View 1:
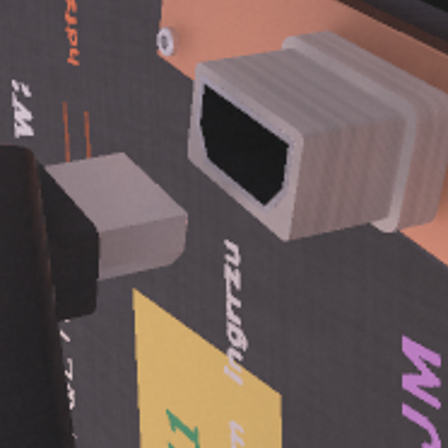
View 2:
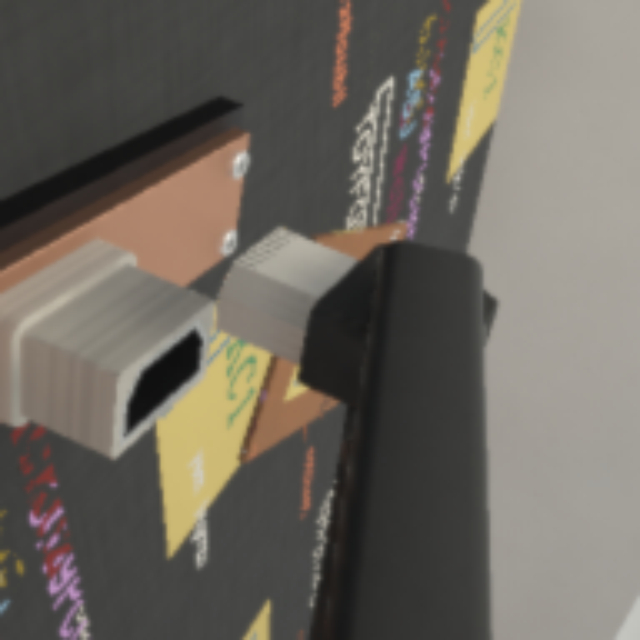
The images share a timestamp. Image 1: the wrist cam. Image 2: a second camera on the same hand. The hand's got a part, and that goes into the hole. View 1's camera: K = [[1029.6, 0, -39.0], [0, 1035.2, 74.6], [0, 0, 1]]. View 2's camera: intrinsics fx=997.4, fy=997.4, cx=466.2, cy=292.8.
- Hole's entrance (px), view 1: (239, 147)
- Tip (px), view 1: (152, 211)
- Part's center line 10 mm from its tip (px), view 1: (99, 221)
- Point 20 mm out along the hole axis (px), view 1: (124, 169)
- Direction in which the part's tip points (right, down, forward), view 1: [0.94, -0.14, 0.31]
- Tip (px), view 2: (251, 272)
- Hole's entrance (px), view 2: (166, 376)
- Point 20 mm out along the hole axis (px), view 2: (269, 422)
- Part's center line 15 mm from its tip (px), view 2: (329, 304)
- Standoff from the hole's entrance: 6 mm
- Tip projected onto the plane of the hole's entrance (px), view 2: (219, 259)
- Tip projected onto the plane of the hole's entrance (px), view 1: (185, 204)

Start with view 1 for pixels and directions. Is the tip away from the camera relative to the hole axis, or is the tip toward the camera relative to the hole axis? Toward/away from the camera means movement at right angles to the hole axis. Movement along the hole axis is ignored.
Away

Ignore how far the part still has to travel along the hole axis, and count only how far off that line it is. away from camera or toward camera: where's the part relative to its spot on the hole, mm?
away from camera, 21 mm

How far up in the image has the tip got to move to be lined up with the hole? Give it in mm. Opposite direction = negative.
+7
